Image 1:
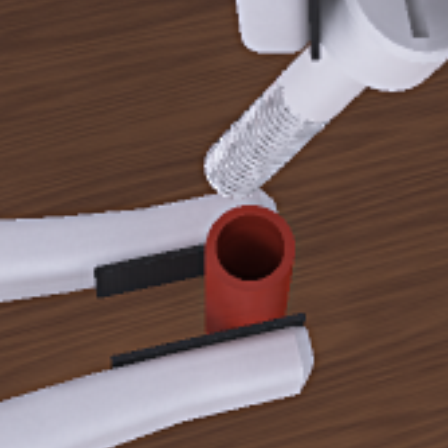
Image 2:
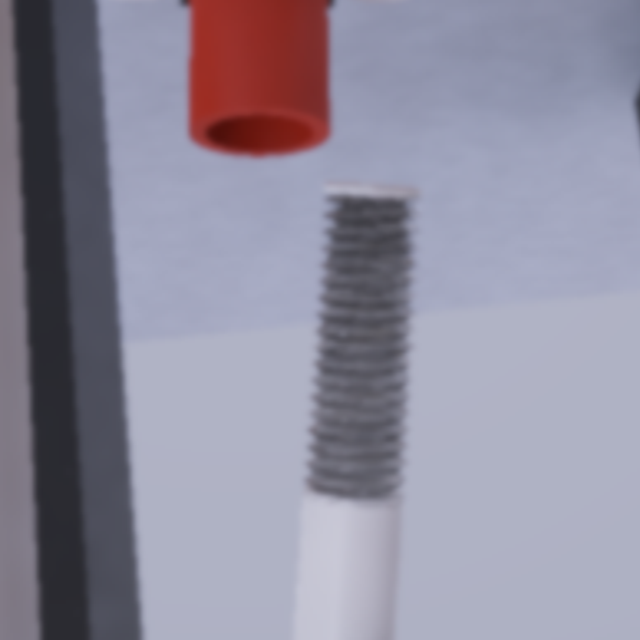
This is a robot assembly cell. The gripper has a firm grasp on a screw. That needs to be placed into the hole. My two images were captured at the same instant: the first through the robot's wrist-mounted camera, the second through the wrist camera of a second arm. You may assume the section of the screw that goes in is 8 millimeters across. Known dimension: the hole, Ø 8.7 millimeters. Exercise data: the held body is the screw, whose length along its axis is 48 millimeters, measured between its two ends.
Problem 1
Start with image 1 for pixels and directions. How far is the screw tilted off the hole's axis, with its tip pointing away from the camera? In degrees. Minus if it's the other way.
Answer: -3

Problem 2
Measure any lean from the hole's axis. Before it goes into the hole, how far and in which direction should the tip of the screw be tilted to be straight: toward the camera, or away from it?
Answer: 3° away from the camera

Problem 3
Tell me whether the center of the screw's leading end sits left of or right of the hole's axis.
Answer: left

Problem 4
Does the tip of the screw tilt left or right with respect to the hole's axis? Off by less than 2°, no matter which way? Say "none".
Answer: left

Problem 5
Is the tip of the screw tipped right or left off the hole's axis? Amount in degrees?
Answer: left, 22°

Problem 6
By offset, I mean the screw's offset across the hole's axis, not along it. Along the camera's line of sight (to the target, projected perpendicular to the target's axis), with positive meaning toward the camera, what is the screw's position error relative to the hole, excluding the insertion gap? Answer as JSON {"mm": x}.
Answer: {"mm": -8.4}

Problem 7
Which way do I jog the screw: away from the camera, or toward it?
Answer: toward
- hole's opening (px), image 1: (250,247)
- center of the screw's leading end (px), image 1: (232,170)
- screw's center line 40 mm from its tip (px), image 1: (376,26)
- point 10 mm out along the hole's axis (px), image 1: (252,218)
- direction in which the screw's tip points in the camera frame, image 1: [-0.44, 0.48, 0.76]
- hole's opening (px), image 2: (259,133)
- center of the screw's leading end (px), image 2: (373,185)
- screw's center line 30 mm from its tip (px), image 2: (348,575)
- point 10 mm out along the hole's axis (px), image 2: (259,256)
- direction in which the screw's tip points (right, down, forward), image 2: [0.07, -1.00, 0.06]
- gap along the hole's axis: 4.3 mm
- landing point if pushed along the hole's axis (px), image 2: (372,132)
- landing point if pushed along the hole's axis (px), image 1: (231,183)
